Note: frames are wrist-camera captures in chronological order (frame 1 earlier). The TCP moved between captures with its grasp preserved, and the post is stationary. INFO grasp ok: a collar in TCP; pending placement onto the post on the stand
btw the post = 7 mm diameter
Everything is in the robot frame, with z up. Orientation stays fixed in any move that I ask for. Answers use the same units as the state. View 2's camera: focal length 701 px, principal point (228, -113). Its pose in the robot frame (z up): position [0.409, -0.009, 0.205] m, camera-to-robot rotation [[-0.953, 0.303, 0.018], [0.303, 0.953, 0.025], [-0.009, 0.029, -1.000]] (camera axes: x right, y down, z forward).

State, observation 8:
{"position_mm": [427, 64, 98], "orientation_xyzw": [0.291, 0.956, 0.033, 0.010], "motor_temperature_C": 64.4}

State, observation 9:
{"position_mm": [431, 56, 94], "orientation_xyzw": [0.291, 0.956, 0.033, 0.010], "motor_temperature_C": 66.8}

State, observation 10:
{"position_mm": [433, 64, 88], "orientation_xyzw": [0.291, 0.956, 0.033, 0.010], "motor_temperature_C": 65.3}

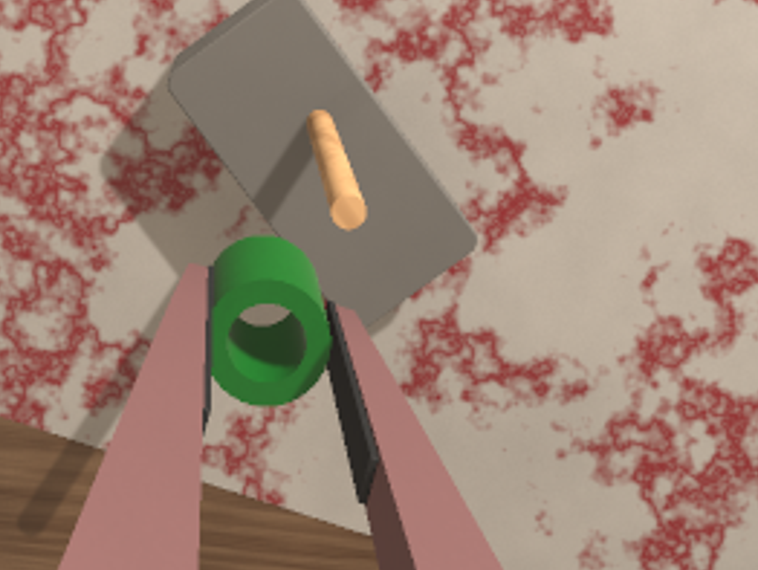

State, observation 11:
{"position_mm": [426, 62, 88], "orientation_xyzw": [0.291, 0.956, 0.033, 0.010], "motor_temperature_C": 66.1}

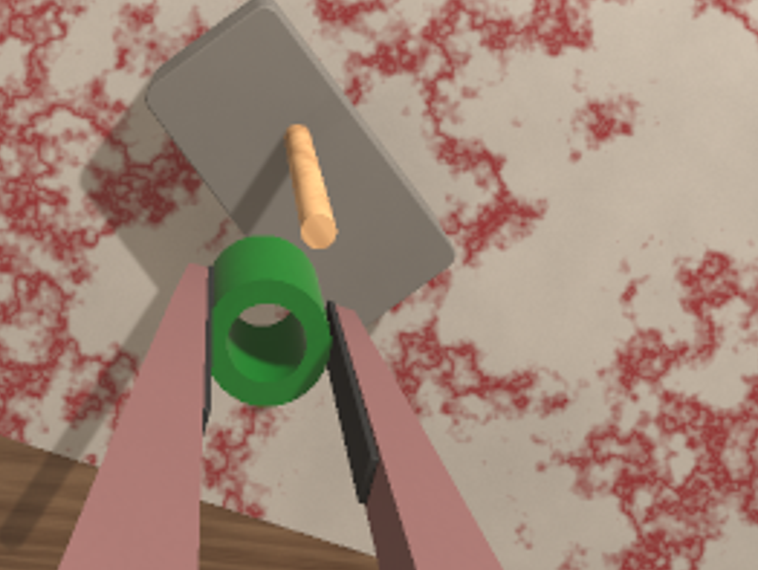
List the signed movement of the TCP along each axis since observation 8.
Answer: [-1, -2, -10]
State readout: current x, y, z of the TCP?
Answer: [426, 62, 88]
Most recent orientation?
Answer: [0.291, 0.956, 0.033, 0.010]
